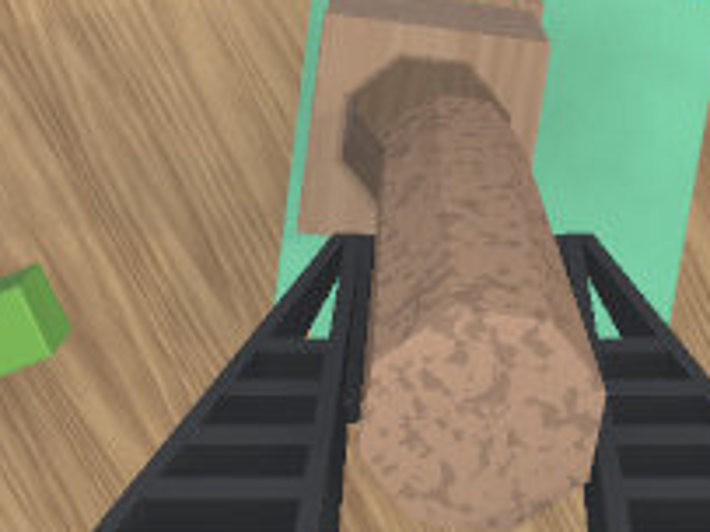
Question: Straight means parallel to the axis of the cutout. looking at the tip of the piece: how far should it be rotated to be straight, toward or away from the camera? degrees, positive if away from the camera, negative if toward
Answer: +2°
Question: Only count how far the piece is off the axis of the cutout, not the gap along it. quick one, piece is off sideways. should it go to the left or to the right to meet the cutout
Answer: to the left
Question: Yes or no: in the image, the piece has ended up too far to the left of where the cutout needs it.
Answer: No
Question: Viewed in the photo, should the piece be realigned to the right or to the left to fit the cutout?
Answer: Left
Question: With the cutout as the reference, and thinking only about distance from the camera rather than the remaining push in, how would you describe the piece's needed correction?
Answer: Closer to the camera
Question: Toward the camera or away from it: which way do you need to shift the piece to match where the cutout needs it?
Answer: Toward
